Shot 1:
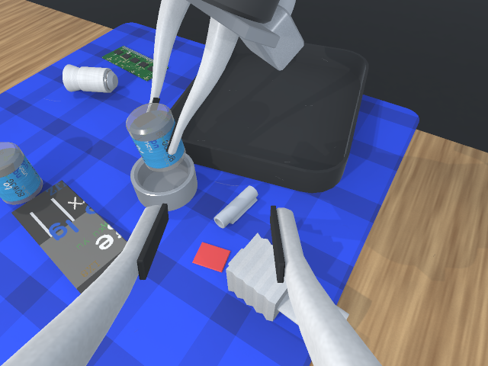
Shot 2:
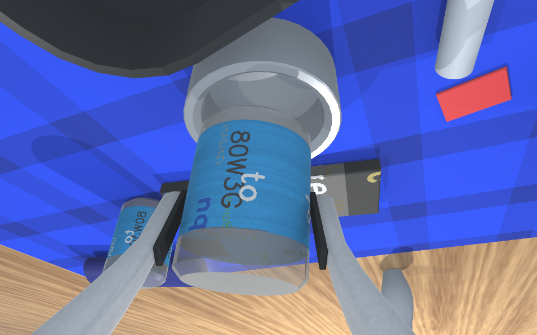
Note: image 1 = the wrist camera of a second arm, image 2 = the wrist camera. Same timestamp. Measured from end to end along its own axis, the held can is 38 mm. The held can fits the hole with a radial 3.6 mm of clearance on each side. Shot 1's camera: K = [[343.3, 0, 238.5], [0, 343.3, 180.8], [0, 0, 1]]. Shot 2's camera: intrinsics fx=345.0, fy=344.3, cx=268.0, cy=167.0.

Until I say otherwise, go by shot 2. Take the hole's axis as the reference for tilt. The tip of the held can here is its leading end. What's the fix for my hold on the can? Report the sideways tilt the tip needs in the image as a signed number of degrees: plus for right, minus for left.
-3°
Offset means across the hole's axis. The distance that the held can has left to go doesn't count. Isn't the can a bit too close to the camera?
Yes
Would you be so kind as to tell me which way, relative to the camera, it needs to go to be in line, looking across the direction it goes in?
Away from the camera
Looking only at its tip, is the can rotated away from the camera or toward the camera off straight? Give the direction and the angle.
Toward the camera, 6°
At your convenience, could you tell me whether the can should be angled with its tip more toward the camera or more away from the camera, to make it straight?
Away
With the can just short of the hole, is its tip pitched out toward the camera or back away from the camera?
Out toward the camera
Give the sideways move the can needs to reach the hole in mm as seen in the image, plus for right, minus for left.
+2 mm
